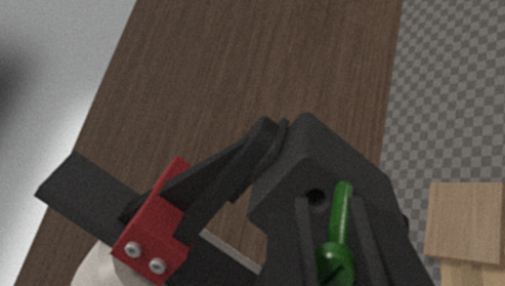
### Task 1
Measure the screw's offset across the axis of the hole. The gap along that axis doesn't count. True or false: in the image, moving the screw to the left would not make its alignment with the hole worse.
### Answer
True

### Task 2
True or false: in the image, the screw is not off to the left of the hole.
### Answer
True

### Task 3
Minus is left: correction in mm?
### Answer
-6.5 mm

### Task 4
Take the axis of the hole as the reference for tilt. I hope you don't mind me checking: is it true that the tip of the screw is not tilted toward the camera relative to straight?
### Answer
Yes

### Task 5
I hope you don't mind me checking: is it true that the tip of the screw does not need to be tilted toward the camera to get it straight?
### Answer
No

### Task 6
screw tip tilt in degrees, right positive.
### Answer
8

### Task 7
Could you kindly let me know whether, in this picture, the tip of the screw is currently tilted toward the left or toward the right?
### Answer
The tip is tilted toward the right.

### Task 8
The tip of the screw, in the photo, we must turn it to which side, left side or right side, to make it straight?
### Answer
left

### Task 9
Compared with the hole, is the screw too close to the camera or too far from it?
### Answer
Too close

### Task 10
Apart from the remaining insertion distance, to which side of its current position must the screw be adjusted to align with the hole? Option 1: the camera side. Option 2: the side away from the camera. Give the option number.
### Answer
2

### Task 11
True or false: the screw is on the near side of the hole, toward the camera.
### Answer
True
